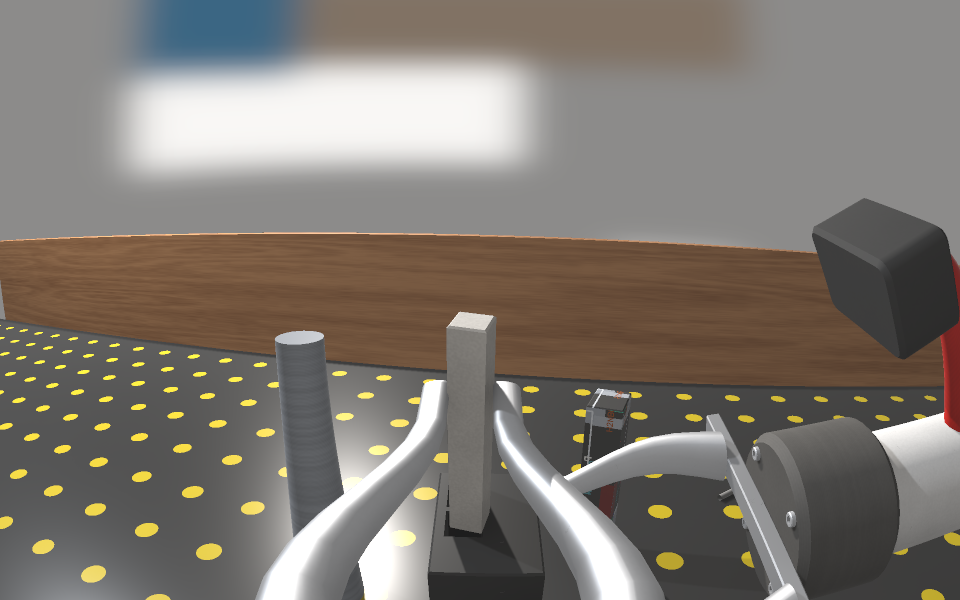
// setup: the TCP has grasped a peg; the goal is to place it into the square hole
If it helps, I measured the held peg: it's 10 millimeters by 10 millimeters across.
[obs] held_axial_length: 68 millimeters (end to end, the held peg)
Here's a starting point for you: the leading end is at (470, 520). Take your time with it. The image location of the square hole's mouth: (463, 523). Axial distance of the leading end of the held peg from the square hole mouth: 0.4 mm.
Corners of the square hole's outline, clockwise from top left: (447, 512), (481, 512), (480, 536), (445, 535)
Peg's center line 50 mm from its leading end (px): (471, 384)
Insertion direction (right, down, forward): [-0.01, 0.94, 0.34]
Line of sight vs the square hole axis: 47°
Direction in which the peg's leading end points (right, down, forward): [-0.02, 0.93, 0.37]
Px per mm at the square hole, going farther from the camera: 2.2
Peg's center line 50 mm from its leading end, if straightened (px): (469, 381)
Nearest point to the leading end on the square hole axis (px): (463, 523)
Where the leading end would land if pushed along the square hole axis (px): (470, 521)
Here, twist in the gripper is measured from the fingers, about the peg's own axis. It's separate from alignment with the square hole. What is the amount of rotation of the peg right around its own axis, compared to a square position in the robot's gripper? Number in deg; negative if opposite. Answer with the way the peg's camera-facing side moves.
-14
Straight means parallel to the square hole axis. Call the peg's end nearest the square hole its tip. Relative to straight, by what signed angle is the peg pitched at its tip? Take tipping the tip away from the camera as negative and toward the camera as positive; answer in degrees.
-2°
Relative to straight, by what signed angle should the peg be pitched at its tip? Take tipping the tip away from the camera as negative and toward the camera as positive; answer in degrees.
+2°
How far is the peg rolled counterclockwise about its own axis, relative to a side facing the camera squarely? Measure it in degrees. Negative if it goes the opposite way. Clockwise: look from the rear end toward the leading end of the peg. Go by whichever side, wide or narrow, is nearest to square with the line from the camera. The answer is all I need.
-16
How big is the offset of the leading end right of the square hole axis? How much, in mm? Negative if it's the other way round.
1.9
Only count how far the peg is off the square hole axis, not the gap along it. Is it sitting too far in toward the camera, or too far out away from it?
Too far out away from it
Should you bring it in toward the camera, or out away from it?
In toward the camera
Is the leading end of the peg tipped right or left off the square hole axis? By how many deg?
0°
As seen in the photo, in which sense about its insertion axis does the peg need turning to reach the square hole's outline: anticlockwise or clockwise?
anticlockwise
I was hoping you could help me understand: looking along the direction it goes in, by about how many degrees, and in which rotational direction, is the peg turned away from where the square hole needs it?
14° clockwise
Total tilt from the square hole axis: 2°
